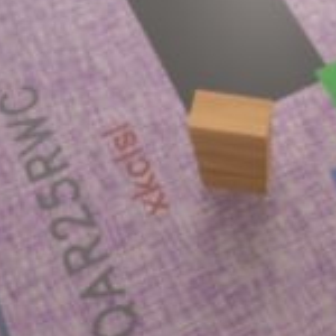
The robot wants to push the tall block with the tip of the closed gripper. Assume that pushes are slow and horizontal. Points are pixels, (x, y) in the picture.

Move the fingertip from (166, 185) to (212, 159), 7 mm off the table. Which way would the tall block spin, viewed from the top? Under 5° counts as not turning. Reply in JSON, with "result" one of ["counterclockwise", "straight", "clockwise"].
{"result": "clockwise"}
